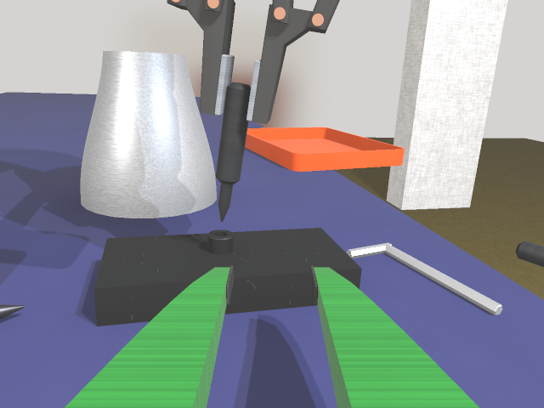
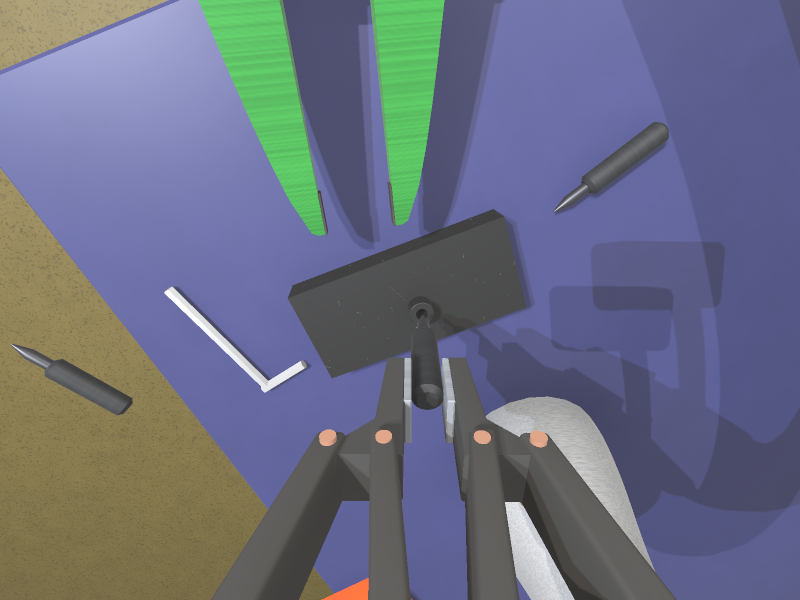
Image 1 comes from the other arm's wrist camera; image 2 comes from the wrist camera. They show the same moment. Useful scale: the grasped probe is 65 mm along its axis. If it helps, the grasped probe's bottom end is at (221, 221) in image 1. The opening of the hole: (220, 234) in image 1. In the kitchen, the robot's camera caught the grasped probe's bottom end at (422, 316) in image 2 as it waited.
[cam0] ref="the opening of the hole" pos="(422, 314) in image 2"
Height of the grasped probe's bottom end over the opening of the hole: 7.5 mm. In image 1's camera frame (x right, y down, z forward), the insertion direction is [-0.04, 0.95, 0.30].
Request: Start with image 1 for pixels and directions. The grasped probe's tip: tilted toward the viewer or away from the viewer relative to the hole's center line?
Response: away

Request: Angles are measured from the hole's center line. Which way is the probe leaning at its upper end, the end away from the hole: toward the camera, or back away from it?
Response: Toward the camera

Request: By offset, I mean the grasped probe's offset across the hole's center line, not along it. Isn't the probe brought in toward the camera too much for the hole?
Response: Yes

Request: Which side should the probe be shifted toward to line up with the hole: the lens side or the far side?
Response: the far side

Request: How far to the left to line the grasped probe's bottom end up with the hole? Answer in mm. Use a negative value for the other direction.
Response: +0.3

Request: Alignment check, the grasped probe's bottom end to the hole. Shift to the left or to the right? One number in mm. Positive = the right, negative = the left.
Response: -0.3

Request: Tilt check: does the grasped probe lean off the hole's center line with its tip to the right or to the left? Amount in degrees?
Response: left, 6.7°

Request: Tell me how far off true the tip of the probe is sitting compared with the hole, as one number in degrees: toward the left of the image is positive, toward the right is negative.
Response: 6.7°

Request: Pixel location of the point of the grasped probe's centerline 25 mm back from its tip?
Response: (228, 171)

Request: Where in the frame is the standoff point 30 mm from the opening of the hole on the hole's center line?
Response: (221, 174)

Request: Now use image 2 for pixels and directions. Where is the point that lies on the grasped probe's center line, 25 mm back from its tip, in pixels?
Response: (424, 341)

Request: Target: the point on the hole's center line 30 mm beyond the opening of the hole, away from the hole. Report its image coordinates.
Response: (431, 344)

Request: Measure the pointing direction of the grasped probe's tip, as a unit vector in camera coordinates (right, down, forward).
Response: [0.01, -0.42, 0.91]

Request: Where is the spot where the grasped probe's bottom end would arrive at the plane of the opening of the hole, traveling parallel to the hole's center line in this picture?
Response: (420, 309)

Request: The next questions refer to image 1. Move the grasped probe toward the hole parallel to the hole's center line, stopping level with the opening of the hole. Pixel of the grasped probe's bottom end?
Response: (221, 236)

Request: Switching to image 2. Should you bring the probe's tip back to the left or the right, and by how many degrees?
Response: The left, 6.5°

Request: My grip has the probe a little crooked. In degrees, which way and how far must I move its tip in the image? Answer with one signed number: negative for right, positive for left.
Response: 6.5°
